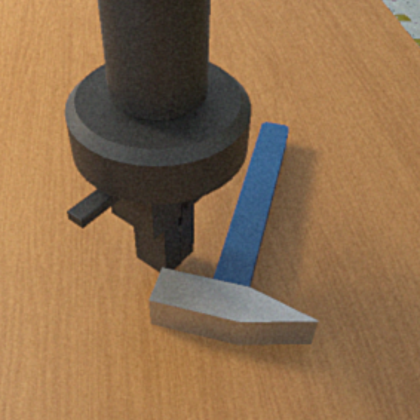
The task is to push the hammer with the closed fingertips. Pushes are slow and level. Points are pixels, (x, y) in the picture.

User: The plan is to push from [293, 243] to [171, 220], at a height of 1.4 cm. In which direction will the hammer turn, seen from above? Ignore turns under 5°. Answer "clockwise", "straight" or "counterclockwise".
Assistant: counterclockwise
